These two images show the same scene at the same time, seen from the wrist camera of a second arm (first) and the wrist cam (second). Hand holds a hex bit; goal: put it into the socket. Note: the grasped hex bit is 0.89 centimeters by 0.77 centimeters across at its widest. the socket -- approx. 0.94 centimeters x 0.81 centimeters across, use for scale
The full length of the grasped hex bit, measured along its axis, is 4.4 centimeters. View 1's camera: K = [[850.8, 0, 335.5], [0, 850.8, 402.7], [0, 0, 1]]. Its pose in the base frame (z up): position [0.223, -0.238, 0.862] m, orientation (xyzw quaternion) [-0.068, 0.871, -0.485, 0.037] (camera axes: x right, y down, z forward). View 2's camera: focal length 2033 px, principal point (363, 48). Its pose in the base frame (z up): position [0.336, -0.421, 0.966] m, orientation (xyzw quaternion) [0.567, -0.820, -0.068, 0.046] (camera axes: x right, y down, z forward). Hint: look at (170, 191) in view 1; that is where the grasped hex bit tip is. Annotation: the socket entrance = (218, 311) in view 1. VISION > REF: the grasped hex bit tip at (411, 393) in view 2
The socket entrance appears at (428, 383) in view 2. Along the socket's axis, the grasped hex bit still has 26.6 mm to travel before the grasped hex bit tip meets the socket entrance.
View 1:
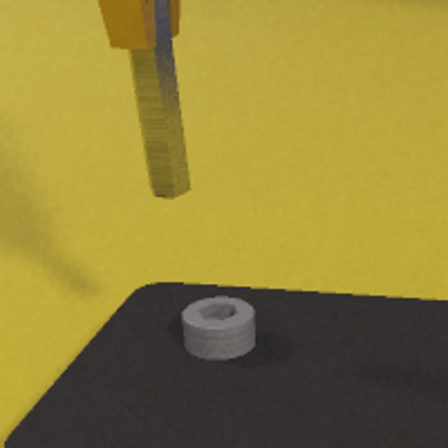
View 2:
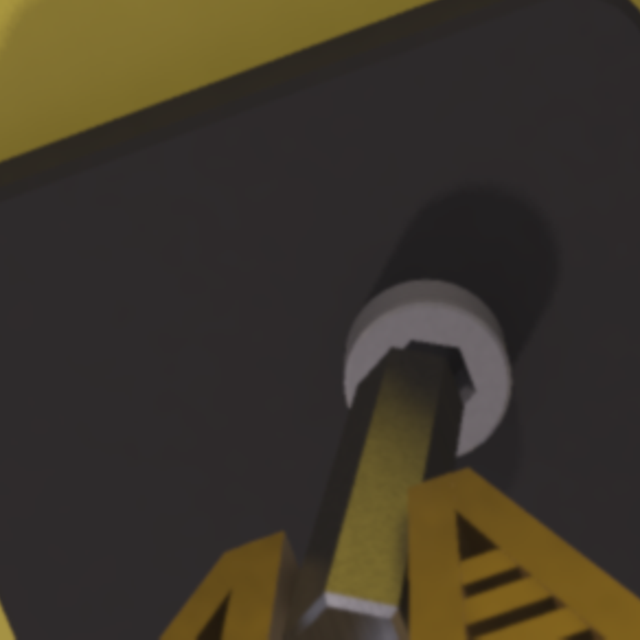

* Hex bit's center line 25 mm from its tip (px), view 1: (152, 67)
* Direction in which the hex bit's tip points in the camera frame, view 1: [0.02, 0.79, 0.62]
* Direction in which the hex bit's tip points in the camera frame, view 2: [0.11, -0.20, 0.97]
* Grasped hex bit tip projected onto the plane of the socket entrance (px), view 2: (405, 300)
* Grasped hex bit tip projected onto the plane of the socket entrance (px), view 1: (182, 307)
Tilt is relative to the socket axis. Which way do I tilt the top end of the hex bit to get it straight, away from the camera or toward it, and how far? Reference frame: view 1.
Away from the camera, 6 degrees
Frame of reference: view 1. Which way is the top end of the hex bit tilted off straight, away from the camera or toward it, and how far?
Toward the camera, 6 degrees
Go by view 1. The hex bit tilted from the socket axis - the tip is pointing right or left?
Right
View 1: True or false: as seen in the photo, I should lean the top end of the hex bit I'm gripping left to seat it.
False
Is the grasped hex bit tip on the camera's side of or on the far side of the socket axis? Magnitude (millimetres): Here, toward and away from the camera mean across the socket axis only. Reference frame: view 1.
Far side, 4 mm
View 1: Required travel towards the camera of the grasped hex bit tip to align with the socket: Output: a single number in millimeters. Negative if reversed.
4
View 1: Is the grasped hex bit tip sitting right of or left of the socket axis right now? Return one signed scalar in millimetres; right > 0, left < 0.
-8
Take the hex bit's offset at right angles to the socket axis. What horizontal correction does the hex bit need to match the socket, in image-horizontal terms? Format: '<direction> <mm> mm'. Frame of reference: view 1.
right 8 mm
